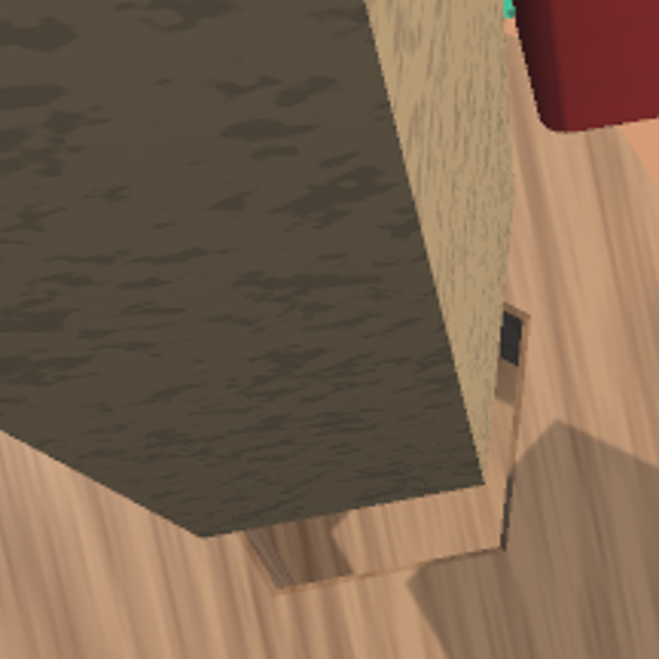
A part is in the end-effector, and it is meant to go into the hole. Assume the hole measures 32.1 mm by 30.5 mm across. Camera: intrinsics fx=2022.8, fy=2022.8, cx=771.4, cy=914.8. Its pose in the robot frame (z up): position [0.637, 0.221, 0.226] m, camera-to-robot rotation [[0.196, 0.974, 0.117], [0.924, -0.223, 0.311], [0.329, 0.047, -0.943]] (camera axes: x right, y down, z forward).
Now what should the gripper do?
It's lined up and straight, so push it straight in.
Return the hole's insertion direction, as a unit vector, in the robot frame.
[0.00, 0.22, -0.98]
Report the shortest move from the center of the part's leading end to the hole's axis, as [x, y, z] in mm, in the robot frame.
[0.3, 0.0, 0.0]
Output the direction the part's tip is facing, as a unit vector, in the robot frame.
[0.00, 0.23, -0.97]
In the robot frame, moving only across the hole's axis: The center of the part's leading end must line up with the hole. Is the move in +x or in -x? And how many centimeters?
0.03 cm +x
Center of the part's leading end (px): [300, 313]
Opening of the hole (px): [354, 411]
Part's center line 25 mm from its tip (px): [246, 222]
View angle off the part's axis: 13°
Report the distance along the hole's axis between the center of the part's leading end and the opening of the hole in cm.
Unclear when looking along the axis: probably 3.10 to 5.00 cm. A look from the side would help.
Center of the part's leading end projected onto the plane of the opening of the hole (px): [353, 408]
